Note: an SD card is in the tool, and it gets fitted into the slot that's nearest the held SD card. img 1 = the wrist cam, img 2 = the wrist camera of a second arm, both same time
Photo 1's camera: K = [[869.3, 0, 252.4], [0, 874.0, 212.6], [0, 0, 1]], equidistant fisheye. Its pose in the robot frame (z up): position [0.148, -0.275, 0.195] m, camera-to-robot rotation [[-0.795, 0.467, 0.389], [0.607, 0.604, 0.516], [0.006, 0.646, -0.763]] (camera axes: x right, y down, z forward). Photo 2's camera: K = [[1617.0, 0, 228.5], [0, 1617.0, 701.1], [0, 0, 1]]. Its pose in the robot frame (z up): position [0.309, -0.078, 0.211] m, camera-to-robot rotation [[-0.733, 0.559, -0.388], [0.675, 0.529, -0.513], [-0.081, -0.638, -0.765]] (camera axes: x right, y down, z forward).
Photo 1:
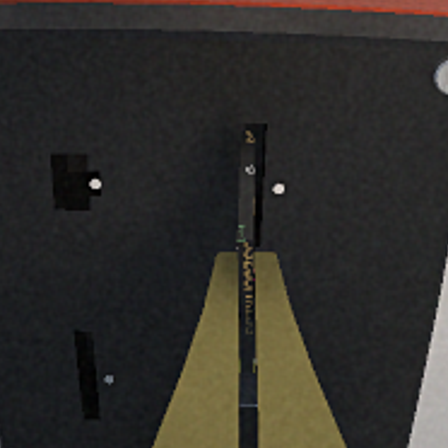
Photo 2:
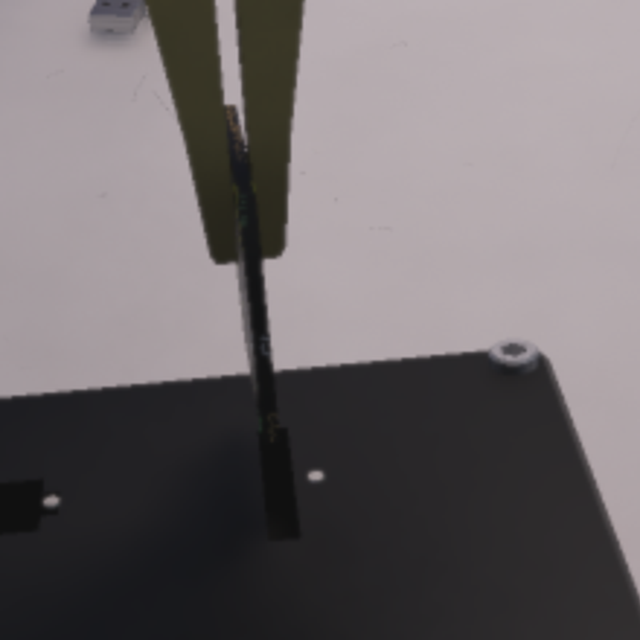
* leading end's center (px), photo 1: (248, 192)
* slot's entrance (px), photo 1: (252, 187)
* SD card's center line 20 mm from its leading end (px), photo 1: (247, 261)
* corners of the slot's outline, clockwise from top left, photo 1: (244, 123), (267, 123), (260, 246), (239, 246)
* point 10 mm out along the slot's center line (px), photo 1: (253, 215)
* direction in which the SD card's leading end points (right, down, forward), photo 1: [0.01, -0.54, 0.84]
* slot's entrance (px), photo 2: (278, 481)
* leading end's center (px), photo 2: (262, 390)
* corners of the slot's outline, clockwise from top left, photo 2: (257, 430), (287, 427), (301, 538), (268, 541)
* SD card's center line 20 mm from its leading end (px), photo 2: (246, 244)
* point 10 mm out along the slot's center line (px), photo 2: (272, 413)
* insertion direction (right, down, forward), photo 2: [0.09, 0.75, 0.65]
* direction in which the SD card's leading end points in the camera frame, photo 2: [0.11, 0.73, 0.67]
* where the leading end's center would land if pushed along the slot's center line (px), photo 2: (268, 462)
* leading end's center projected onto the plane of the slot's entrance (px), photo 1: (248, 163)
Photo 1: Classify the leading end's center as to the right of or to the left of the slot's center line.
left
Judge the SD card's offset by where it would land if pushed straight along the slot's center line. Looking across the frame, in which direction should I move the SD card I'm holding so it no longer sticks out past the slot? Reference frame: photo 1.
To the right.
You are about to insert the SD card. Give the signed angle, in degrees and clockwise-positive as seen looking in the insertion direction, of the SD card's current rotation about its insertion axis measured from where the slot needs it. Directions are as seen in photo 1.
-3°
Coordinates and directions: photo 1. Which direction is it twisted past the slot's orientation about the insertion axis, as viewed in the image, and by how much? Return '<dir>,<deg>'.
counterclockwise,3
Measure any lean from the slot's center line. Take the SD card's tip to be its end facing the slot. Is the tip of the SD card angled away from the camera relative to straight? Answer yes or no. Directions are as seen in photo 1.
no
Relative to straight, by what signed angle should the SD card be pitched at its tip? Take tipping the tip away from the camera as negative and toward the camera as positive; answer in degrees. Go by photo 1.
-2°
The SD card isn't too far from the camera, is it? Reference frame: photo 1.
No, it isn't.
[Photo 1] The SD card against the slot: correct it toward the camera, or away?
away
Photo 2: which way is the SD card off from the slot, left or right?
left
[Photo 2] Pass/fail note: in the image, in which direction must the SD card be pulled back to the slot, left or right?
Right
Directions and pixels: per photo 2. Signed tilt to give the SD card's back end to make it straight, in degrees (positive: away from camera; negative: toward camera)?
+2°
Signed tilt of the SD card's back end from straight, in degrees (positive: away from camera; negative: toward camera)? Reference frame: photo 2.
-2°
